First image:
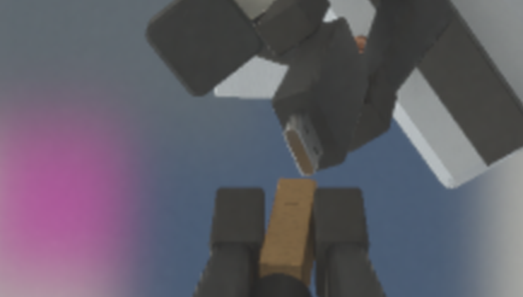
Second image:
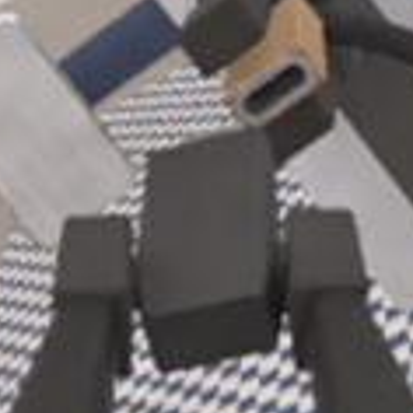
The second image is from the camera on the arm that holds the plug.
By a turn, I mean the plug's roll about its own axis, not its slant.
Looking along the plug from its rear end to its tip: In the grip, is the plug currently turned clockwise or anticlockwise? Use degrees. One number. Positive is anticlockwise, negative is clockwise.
+13
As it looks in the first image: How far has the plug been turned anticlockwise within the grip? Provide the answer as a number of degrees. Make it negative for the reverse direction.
-13
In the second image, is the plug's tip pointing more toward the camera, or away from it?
away
